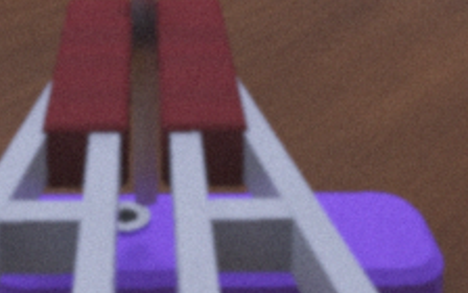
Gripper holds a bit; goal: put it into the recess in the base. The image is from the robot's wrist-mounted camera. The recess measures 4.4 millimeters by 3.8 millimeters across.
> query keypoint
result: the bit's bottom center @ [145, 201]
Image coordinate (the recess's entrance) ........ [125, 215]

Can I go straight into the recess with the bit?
No. Move the bit 3 mm left and 6 mm farther from the camera. Then push it straight in.
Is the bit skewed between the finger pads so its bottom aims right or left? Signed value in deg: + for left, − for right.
0
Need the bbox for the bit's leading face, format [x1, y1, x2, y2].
[134, 194, 157, 208]
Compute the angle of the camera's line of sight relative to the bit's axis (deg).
58
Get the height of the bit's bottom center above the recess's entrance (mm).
6
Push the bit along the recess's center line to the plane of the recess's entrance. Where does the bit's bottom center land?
[146, 235]
